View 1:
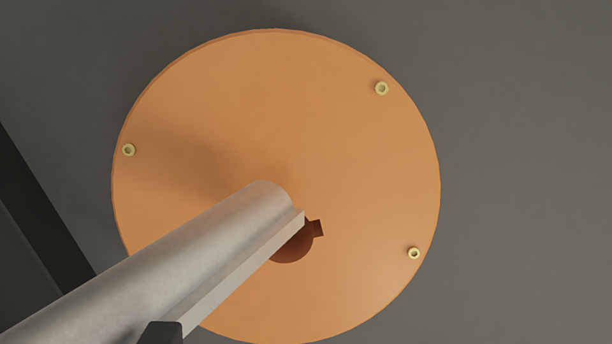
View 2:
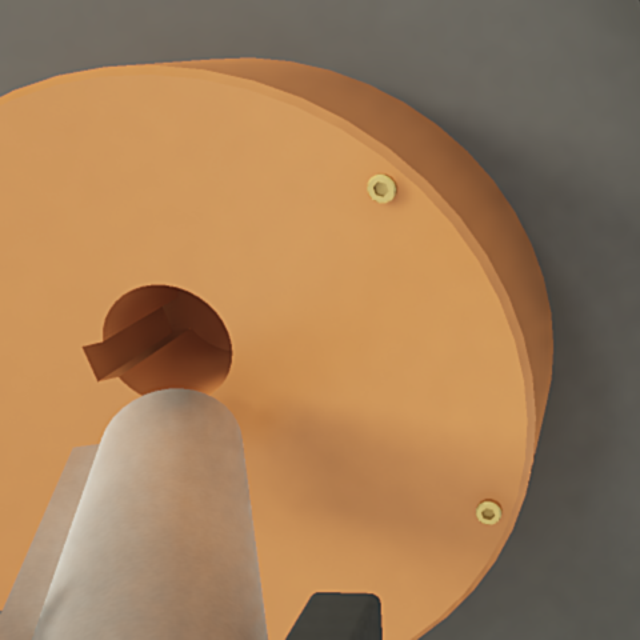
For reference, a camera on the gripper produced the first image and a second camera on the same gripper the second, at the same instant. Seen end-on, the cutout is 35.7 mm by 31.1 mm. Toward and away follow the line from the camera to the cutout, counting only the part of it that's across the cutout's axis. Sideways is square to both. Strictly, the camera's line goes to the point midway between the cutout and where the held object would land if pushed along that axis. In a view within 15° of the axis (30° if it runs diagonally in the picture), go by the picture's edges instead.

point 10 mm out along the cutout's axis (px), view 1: x=282, y=243
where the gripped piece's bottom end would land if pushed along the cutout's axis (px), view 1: x=270, y=199
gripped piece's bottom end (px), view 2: x=173, y=450
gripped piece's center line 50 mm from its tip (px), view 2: x=164, y=537
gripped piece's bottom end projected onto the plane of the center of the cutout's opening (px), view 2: x=205, y=420
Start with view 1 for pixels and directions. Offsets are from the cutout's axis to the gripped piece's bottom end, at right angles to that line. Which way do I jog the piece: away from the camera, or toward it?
away
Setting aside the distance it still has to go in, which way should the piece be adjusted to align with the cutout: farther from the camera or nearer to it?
Farther
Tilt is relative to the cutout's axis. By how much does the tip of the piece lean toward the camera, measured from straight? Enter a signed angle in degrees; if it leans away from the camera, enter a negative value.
13°
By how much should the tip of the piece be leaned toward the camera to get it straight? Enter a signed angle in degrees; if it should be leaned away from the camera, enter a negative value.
-13°
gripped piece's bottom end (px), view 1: x=267, y=209
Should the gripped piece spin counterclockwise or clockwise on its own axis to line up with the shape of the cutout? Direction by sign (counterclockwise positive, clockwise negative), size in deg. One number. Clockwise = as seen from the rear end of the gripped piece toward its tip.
15
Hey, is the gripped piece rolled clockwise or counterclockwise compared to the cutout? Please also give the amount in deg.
clockwise, 15°
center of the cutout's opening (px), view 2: x=167, y=345
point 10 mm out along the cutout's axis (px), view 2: x=145, y=361
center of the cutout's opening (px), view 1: x=283, y=235
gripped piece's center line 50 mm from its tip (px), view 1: x=196, y=261
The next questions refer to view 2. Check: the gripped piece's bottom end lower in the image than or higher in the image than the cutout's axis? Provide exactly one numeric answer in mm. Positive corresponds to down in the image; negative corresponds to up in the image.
19.6
